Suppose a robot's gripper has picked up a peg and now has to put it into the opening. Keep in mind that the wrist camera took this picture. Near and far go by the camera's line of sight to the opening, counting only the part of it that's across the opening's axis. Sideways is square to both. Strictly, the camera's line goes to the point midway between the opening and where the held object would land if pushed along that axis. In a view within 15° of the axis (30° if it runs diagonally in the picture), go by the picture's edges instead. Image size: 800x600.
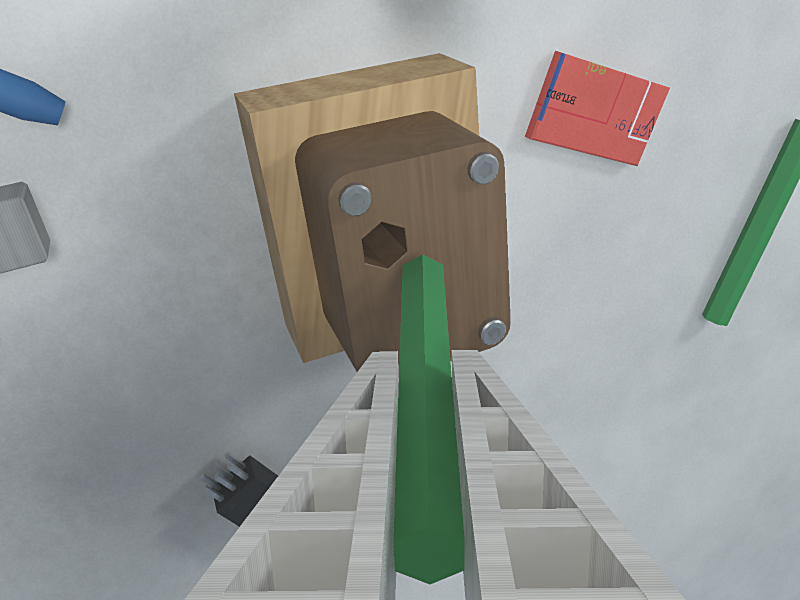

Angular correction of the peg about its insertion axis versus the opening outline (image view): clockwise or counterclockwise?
counterclockwise
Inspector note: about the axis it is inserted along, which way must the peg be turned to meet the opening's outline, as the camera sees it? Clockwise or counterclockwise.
counterclockwise
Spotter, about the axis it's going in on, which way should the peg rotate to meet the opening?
Counterclockwise
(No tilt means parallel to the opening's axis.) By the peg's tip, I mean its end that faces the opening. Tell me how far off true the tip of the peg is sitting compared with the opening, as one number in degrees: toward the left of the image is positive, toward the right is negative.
-17°
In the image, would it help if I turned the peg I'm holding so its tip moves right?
No
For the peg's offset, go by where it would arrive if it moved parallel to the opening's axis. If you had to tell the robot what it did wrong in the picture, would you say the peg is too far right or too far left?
I'd say it's too far right.
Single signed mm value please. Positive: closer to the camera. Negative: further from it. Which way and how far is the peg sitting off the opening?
-8.3
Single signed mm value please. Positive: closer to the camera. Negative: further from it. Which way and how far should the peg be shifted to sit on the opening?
8.3
